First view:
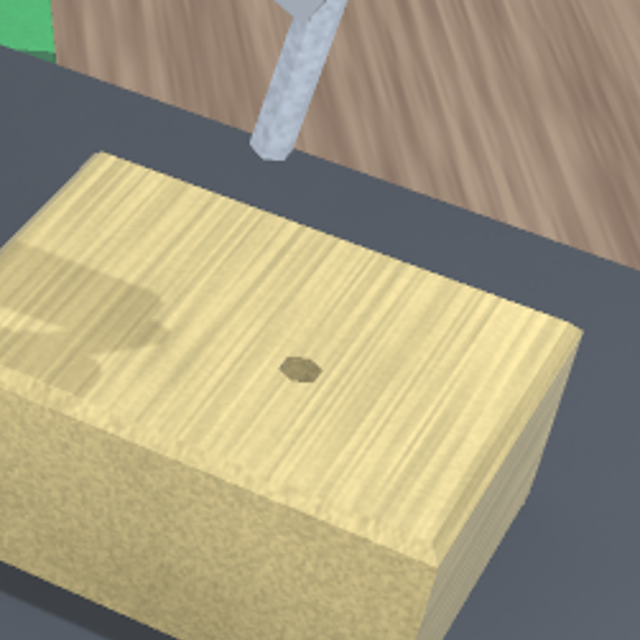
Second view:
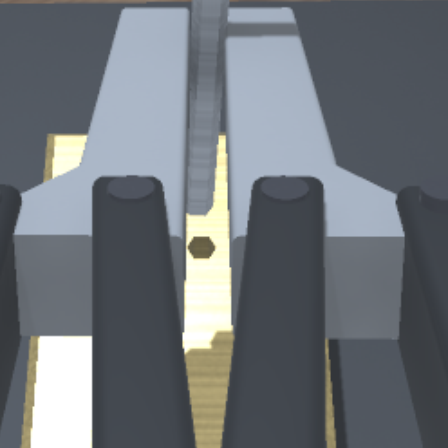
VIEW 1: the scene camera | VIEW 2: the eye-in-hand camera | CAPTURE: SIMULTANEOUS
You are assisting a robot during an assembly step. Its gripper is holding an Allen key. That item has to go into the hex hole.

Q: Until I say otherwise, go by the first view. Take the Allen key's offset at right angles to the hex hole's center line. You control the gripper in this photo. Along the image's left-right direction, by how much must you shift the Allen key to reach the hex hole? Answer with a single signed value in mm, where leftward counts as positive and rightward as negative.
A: -8.0 mm
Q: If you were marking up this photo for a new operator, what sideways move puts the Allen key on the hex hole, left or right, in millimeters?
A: Right, 8.0 mm
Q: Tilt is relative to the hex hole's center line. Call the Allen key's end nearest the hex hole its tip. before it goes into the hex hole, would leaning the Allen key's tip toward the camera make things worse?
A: no
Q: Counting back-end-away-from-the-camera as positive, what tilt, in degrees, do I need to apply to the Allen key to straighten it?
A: 5 degrees
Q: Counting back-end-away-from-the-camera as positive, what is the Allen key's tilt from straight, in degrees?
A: -5 degrees
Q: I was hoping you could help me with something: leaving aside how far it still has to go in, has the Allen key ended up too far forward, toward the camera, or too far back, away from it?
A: back
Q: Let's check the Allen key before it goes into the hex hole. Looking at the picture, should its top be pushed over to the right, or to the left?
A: Left
